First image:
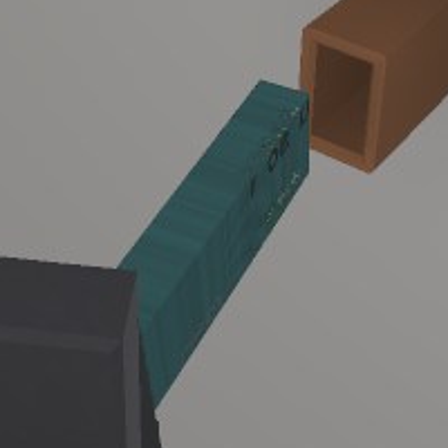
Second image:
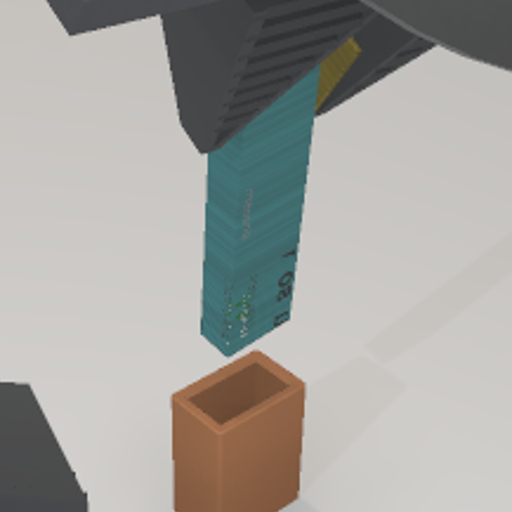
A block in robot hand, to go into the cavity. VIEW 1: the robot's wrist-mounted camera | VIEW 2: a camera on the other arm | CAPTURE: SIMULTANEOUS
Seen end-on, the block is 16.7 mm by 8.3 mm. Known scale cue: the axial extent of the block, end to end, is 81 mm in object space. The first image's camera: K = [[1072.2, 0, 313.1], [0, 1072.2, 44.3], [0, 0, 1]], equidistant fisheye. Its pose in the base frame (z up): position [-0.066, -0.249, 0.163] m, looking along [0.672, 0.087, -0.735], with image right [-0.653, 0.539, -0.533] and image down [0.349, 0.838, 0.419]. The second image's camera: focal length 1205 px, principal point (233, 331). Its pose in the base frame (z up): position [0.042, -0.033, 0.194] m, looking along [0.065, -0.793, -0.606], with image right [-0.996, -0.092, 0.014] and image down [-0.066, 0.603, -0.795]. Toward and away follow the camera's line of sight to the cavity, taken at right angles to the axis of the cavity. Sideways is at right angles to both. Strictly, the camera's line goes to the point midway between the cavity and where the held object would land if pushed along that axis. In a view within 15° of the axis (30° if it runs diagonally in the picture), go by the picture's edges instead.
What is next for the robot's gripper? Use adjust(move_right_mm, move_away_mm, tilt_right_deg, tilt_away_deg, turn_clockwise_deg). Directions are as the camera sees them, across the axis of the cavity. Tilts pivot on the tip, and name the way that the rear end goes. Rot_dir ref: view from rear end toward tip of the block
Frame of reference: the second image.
adjust(-0.9, -2.9, -2, 10, 0)
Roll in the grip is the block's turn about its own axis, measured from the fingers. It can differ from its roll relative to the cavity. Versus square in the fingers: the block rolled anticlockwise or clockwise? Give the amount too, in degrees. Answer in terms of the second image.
Anticlockwise, 1 degree
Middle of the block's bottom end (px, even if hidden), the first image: (287, 124)
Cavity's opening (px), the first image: (337, 102)
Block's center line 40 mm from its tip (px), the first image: (164, 300)
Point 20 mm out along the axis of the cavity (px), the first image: (270, 162)
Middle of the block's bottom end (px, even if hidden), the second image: (245, 329)
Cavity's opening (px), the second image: (239, 388)
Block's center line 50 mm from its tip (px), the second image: (261, 133)
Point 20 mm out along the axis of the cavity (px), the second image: (240, 311)
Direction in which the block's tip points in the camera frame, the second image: [-0.05, 0.67, 0.74]
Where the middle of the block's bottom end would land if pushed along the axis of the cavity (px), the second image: (243, 380)
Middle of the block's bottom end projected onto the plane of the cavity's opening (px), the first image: (330, 86)
